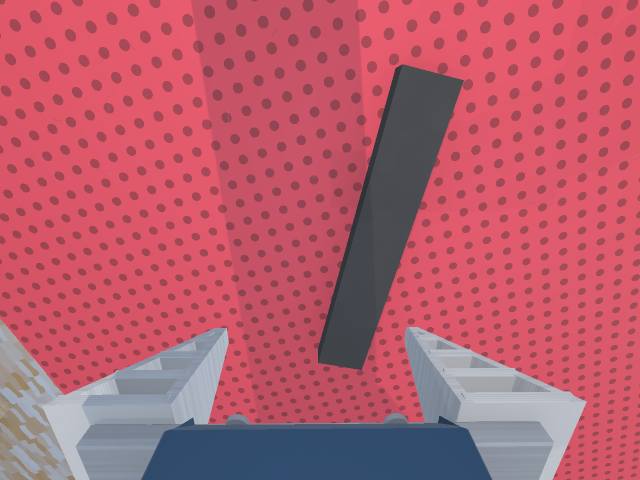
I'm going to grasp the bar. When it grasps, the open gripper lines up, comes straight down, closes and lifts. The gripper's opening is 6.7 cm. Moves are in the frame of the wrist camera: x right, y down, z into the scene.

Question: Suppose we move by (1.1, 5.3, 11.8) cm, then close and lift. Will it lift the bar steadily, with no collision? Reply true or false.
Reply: true

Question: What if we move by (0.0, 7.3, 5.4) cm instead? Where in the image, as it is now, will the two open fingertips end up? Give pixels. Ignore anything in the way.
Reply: (256, 438) and (378, 437)

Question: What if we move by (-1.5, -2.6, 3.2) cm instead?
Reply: (216, 259) and (356, 259)

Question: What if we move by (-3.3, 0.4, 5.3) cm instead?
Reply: (196, 313) and (319, 313)

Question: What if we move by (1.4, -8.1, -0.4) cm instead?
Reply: (261, 116) and (445, 117)
